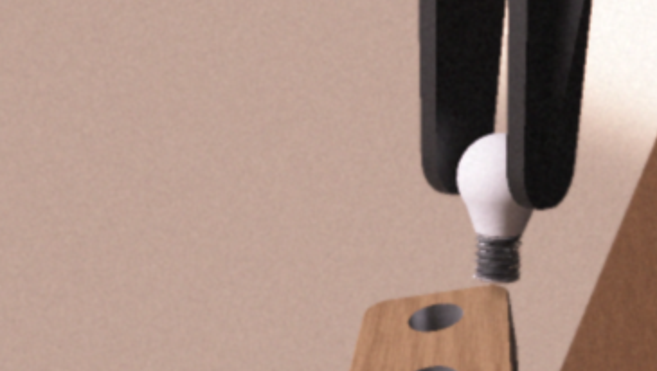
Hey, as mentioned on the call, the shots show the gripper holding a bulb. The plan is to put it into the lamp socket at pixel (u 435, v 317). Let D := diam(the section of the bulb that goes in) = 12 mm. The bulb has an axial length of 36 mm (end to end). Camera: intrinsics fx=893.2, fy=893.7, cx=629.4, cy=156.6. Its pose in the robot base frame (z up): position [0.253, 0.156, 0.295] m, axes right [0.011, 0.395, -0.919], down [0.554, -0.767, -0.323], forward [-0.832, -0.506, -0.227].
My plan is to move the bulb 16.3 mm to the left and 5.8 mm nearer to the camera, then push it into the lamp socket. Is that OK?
No. Tilt the bulb's tail end 11.9 degrees to the left and 11.3 degrees nearer to the camera, pivoting on its leading end. Then make that move, and push it straight in.
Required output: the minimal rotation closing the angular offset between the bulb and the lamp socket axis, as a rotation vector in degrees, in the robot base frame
[9, 8, -11]
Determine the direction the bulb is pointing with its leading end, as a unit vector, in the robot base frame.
[0.45, -0.85, -0.28]
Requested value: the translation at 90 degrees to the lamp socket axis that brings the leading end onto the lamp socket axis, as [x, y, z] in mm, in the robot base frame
[9.5, -4.8, 13.6]
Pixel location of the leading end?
x=497, y=278
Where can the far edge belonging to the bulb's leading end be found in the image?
x=494, y=272
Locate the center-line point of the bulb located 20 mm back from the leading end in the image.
x=501, y=199
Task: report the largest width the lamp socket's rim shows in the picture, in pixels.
57 px
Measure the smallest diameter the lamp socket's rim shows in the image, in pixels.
26 px
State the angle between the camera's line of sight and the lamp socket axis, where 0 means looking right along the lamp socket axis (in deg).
61.4 degrees
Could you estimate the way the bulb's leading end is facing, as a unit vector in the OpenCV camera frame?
[-0.07, 0.99, 0.12]
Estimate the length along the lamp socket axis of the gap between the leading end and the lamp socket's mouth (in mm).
4.3 mm
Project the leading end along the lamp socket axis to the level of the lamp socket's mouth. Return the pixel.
x=499, y=293
